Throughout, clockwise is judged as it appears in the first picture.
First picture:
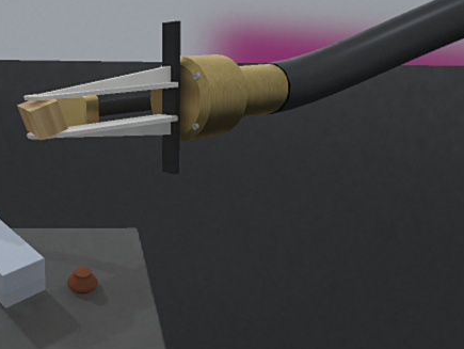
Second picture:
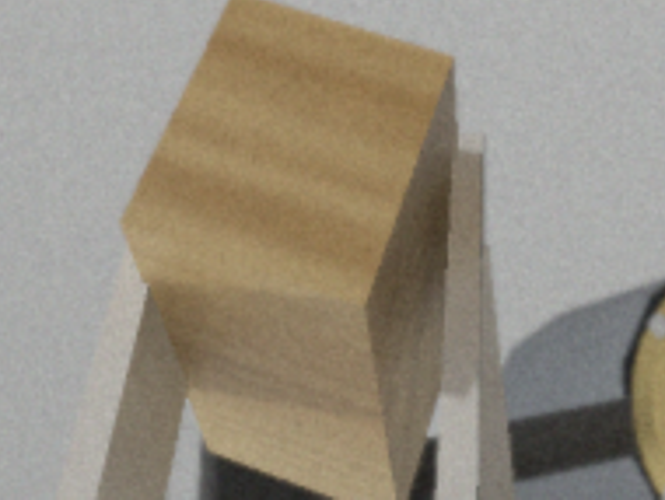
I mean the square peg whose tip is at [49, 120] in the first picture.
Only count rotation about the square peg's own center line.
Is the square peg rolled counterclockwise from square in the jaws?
Yes
